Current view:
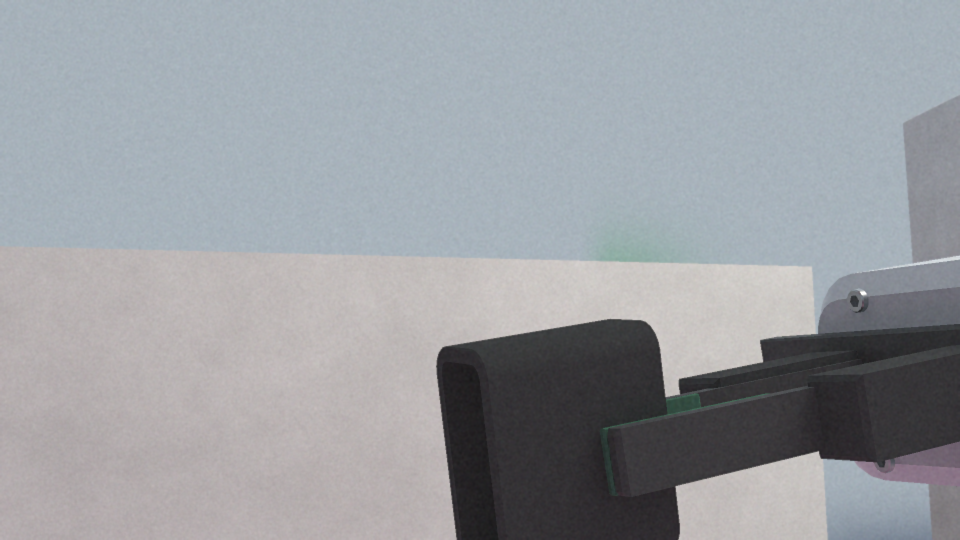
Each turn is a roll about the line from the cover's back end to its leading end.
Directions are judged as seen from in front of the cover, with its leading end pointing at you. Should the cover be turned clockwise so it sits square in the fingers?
no

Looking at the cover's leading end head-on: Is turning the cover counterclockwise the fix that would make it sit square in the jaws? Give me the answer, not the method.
yes
